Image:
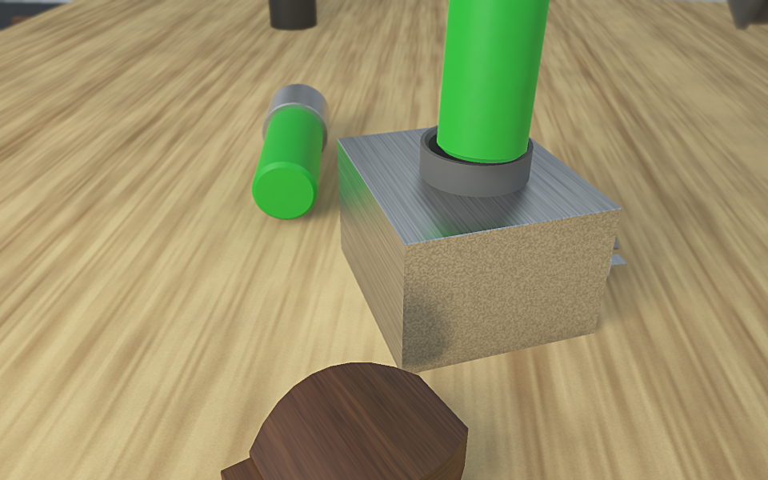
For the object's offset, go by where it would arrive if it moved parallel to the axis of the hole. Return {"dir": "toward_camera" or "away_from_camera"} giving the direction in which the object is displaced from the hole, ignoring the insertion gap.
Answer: {"dir": "toward_camera"}
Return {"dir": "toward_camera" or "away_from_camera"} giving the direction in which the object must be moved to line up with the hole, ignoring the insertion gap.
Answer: {"dir": "away_from_camera"}
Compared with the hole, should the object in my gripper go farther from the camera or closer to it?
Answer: It should go farther from the camera.
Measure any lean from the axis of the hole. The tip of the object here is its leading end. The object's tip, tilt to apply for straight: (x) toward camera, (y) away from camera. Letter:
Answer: y
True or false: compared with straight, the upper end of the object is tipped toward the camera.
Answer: False
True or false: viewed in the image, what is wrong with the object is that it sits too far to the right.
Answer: True
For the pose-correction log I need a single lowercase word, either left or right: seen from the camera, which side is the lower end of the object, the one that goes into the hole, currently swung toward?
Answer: left
